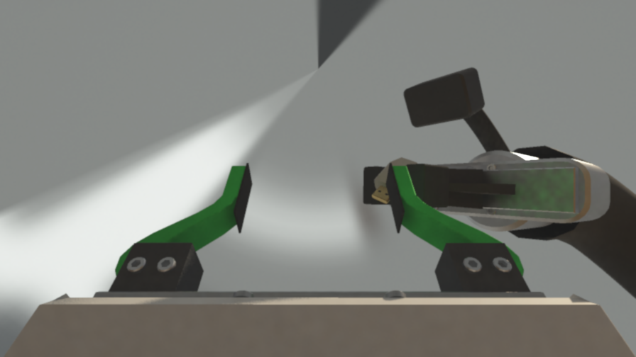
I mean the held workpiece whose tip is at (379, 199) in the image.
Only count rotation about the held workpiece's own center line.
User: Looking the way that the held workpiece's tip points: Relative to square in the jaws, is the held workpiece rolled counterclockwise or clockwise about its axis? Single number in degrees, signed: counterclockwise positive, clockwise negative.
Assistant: 25
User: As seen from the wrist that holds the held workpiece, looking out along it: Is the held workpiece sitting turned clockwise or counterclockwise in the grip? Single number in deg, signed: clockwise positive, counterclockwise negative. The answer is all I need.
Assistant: -25
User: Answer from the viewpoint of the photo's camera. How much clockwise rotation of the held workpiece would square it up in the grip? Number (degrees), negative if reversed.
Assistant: -25
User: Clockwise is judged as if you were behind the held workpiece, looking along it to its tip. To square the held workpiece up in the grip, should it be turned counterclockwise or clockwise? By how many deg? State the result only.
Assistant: clockwise, 25 deg
